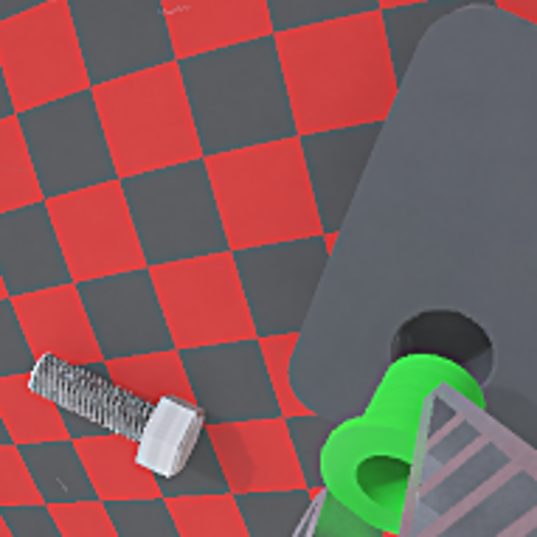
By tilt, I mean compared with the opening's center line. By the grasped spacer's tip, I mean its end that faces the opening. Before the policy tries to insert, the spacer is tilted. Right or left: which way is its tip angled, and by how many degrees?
Right, 8 degrees

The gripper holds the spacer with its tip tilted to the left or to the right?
The tip is tilted to the right.

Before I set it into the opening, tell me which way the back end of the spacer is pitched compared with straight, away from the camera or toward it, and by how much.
Away from the camera by 12°

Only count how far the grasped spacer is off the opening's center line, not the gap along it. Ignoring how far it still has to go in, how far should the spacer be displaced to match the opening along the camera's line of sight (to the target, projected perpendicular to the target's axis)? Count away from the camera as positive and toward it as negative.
-1 mm
